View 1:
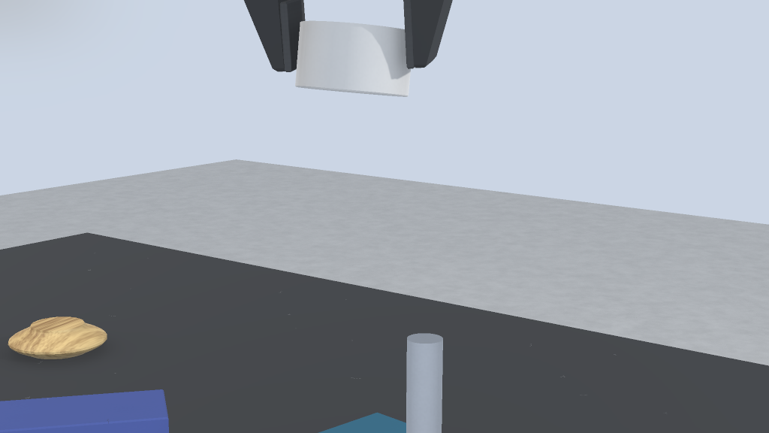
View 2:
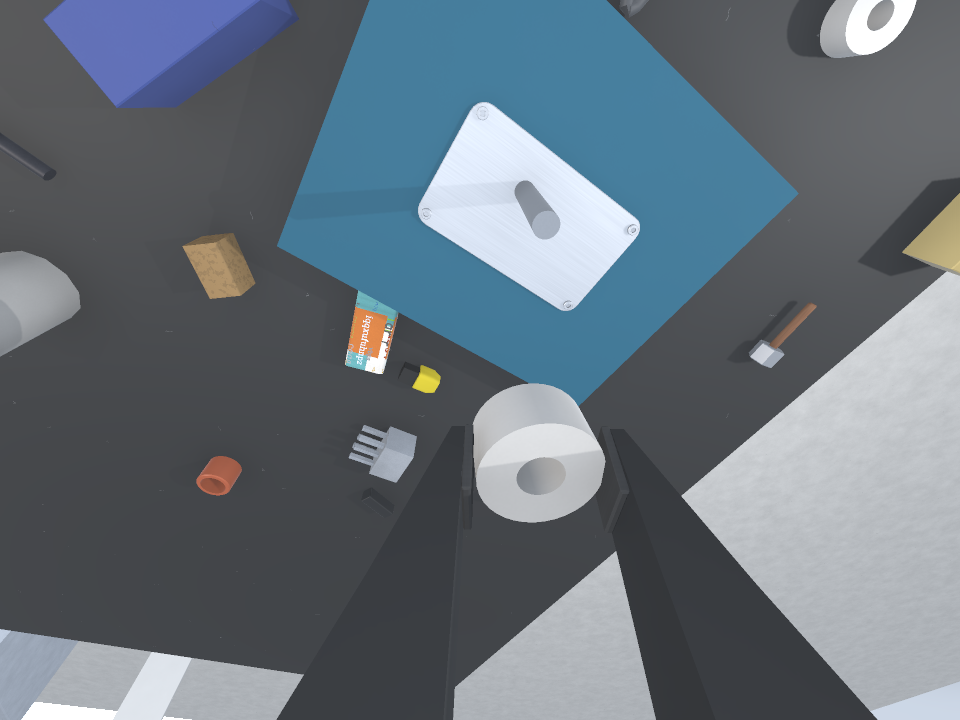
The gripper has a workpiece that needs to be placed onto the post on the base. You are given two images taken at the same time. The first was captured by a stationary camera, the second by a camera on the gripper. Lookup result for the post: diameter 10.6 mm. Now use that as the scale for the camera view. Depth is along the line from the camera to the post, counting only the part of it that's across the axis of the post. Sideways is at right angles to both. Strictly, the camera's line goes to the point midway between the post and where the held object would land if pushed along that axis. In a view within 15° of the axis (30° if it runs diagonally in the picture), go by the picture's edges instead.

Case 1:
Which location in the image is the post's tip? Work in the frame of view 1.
[424, 338]

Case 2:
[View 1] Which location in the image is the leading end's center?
[351, 92]

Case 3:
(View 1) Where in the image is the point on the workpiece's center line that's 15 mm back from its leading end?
[356, 33]

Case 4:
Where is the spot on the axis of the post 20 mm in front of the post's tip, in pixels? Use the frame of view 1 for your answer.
[425, 272]

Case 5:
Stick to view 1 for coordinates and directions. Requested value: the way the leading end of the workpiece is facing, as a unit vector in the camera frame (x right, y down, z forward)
[-0.09, 0.99, 0.09]

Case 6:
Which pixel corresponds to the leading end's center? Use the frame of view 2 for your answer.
[527, 430]

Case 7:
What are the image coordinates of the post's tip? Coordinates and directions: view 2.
[546, 225]

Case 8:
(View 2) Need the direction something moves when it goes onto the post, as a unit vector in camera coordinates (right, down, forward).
[-0.01, -0.55, 0.84]

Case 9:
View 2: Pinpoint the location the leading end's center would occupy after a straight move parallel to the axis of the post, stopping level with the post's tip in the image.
[504, 306]

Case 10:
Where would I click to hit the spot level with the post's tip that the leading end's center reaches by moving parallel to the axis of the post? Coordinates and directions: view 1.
[351, 370]

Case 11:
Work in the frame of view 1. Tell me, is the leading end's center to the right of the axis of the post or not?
no

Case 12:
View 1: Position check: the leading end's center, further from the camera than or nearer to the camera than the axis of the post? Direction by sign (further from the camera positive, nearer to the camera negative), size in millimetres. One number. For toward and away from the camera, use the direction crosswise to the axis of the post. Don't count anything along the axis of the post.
-30

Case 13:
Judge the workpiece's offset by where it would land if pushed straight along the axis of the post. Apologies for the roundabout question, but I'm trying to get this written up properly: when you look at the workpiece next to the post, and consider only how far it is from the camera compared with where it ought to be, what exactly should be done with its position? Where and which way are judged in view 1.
Move it farther from the camera

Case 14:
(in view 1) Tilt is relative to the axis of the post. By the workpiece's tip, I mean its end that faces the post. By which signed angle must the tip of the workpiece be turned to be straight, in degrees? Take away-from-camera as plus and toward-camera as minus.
+6°

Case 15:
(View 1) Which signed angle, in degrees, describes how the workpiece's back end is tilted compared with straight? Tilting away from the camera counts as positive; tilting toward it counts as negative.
+6°

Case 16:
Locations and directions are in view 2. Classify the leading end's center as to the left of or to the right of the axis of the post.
left

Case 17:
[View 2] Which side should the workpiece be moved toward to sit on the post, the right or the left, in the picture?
right
